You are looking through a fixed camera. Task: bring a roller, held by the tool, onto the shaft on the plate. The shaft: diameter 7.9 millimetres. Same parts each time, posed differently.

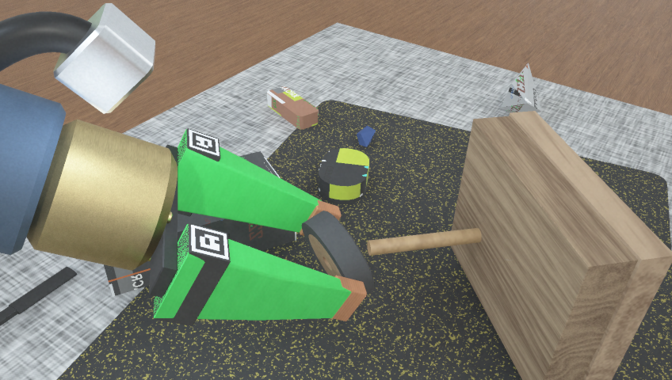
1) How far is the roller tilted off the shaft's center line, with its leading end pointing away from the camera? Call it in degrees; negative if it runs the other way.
+2
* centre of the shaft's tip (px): (369, 248)
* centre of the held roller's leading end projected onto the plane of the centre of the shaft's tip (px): (367, 247)
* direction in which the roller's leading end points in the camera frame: [0.83, -0.50, 0.24]

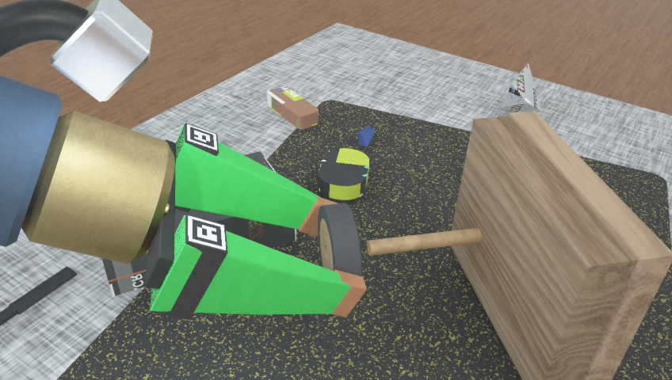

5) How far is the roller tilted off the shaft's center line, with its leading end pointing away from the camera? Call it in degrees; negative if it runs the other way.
0
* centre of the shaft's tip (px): (369, 248)
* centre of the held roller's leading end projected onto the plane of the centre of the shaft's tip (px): (369, 248)
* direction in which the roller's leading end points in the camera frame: [0.98, -0.10, 0.18]
